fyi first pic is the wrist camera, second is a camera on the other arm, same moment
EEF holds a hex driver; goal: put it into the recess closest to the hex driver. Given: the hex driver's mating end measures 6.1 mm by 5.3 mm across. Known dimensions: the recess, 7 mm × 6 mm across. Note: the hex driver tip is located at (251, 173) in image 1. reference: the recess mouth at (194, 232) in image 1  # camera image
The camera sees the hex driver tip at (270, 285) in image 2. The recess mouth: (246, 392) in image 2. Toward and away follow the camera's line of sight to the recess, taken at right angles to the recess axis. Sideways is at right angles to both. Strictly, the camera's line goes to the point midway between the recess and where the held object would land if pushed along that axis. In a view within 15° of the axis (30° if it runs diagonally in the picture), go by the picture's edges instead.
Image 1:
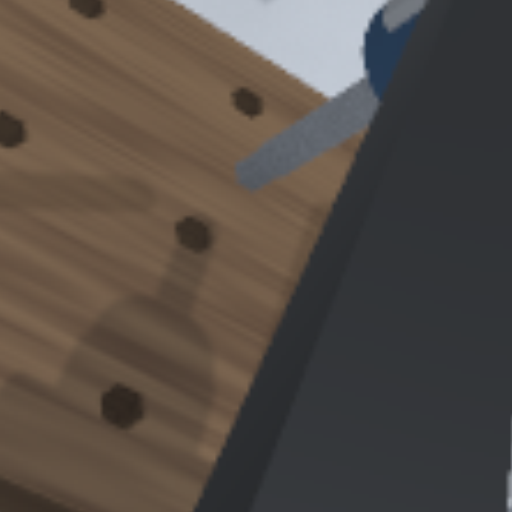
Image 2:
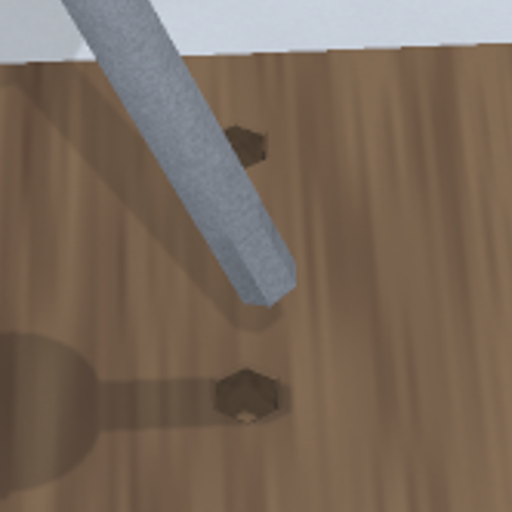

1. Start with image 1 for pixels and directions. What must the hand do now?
Tilt the hex driver's back end 5 deg toward the top of the picture and 23 deg further from the camera, pivoting on its tip. Move the hex driver 0.6 mm toward the bottom of the picture and 1.9 mm nearer to the camera. Then push it straight in.
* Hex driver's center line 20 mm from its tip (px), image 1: (301, 142)
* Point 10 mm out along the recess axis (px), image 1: (228, 200)
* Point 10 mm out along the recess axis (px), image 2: (248, 325)
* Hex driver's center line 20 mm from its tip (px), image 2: (184, 136)
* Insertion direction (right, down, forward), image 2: [0.07, 0.51, 0.86]
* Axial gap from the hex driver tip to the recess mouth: 15.7 mm
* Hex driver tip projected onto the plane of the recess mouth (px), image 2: (266, 392)
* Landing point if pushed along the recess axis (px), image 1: (198, 224)
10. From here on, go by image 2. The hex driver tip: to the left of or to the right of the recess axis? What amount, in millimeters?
2.0 mm right
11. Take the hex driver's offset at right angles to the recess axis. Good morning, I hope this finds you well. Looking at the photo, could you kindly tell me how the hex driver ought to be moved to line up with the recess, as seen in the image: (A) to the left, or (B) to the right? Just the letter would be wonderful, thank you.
A
